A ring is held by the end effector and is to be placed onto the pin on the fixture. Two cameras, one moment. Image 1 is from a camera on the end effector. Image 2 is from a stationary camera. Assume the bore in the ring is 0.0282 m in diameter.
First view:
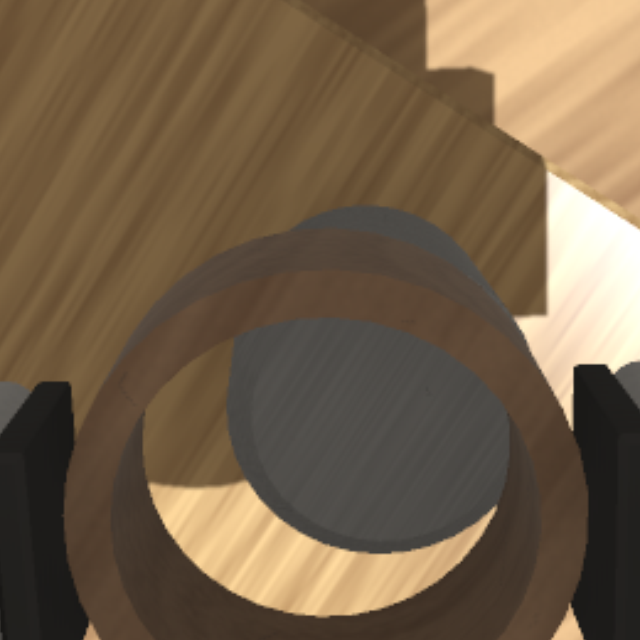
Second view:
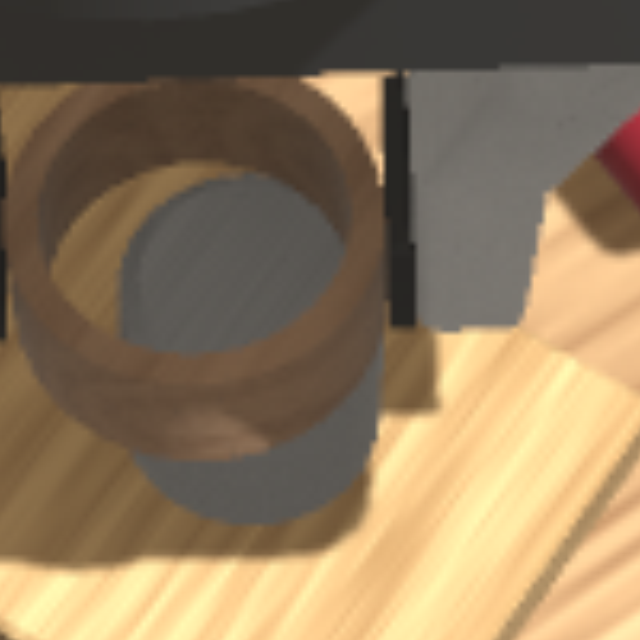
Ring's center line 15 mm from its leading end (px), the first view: (325, 525)
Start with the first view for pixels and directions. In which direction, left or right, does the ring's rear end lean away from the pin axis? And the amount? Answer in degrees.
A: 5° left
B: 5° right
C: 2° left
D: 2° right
C
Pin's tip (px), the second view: (251, 279)
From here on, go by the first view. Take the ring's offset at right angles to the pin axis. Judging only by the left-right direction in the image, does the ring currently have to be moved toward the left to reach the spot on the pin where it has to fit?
No
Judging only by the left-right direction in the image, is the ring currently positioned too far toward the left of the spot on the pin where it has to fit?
Yes
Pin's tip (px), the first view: (385, 416)
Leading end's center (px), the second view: (200, 295)
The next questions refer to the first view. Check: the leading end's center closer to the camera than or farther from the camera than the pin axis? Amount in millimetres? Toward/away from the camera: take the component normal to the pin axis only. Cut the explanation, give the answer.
Farther, 1.4 mm
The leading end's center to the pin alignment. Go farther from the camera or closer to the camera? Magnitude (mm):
Closer, 1.4 mm
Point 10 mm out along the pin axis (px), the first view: (397, 461)
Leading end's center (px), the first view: (326, 447)
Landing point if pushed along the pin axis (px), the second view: (200, 300)
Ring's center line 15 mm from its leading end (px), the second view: (193, 216)
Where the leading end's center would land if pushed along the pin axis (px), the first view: (325, 444)
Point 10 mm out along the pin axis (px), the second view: (251, 226)
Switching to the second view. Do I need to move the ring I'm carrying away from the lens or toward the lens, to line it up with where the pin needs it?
I need to move it away from the lens.
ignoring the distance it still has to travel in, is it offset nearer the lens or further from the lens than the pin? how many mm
nearer the lens, 2.2 mm
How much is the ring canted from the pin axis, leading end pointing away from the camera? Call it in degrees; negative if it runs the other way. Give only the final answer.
0
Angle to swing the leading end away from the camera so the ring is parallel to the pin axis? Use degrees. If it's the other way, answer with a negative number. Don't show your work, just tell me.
0
